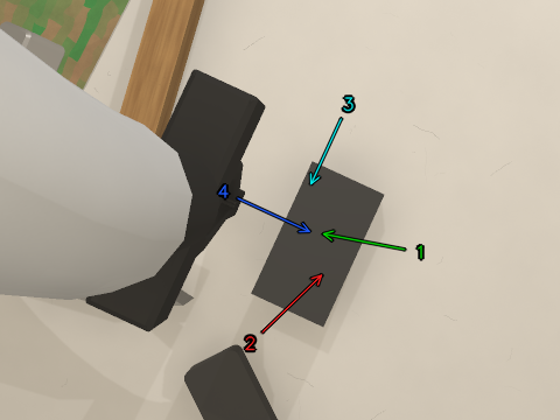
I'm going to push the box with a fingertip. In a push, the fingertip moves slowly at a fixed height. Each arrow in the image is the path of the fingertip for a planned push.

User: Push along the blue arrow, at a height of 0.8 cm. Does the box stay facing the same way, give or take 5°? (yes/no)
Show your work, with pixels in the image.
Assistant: The push goes from (237, 198) to (309, 231).
In the image, it goes mostly right.
The center of mass is at (319, 240).
The push's line passes through the center of mass.
Pushing right, through the center of mass, slides it with almost no turn.
Answer: yes
